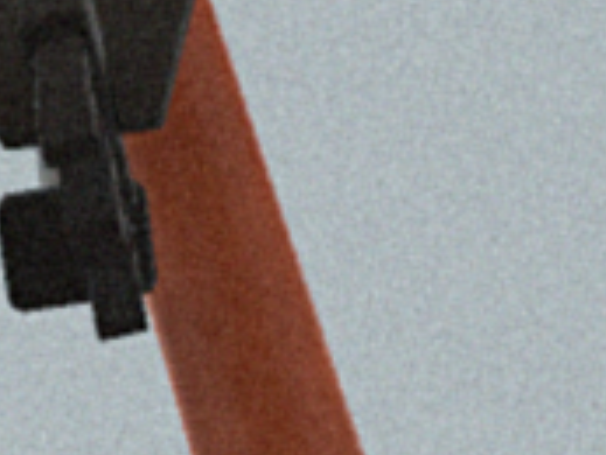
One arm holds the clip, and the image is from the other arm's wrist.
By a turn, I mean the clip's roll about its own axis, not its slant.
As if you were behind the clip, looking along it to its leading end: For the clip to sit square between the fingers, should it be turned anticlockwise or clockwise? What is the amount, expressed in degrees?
Anticlockwise, 8 deg
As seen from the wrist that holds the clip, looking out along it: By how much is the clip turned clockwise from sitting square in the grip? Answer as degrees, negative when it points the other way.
8
